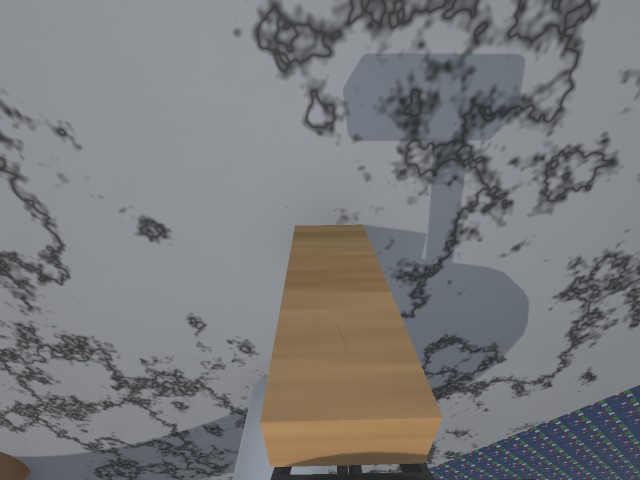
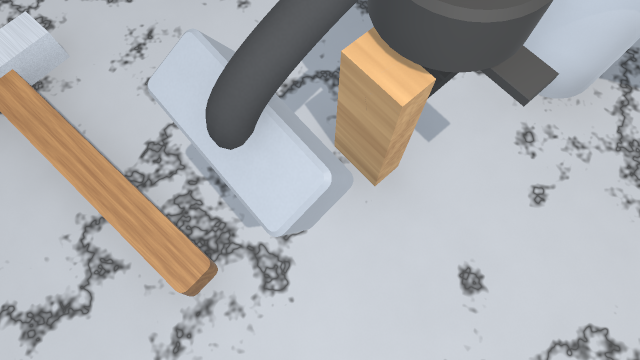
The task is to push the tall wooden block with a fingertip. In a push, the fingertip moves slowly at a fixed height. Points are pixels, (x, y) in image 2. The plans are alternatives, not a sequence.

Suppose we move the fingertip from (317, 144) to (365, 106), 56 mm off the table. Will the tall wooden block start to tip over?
Yes.

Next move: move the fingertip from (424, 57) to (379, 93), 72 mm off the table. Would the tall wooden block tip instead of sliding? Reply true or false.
true
